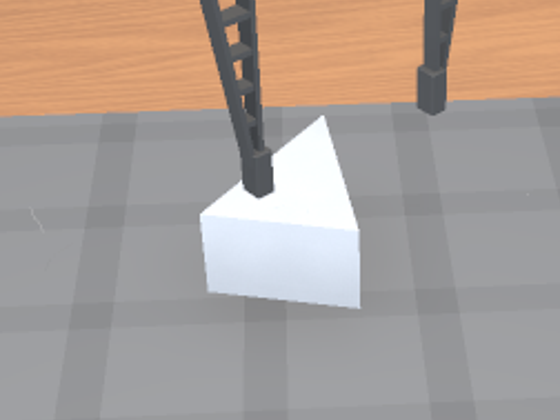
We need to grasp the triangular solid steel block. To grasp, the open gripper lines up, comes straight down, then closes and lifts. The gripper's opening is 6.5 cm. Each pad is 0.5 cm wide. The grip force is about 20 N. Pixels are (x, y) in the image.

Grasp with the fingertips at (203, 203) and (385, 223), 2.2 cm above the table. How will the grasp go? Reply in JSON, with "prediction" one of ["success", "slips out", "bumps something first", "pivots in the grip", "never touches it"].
{"prediction": "success"}
